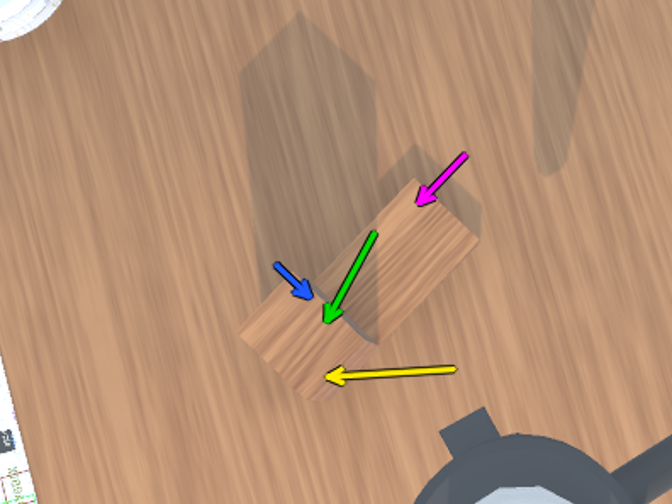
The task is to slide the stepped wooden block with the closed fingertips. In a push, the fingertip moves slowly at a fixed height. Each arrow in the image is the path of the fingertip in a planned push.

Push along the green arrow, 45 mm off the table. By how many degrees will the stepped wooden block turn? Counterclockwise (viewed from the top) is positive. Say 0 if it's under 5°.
0
